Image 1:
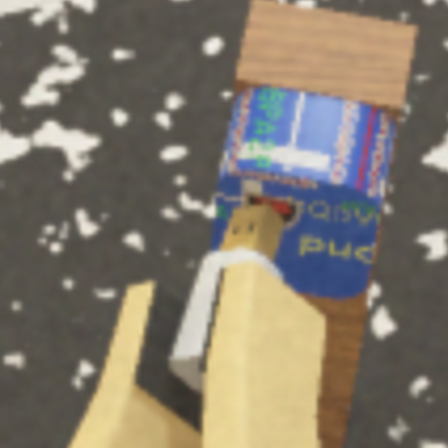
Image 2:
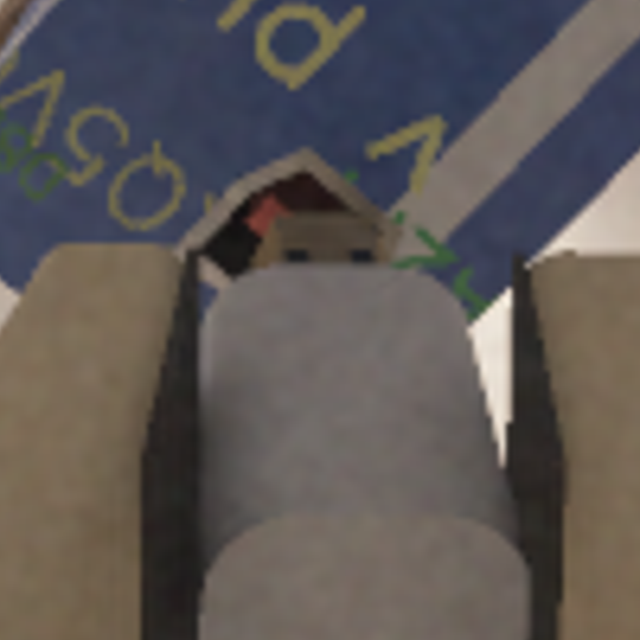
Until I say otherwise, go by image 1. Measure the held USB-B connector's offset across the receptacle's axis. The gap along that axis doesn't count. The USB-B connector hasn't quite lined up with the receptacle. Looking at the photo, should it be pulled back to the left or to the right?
It should be pulled back to the right.
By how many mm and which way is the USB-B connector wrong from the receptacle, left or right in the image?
2 mm left
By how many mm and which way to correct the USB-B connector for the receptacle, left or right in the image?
2 mm right
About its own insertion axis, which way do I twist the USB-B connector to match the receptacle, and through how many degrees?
Clockwise, through 38 degrees.
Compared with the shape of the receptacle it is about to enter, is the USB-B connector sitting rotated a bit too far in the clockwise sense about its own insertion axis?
No
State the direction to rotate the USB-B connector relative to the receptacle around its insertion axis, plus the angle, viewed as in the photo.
clockwise, 38°
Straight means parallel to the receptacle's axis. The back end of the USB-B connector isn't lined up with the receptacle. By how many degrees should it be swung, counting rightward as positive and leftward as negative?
+6°
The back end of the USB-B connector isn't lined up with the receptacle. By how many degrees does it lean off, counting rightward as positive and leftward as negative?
-6°
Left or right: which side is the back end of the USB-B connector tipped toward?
Left
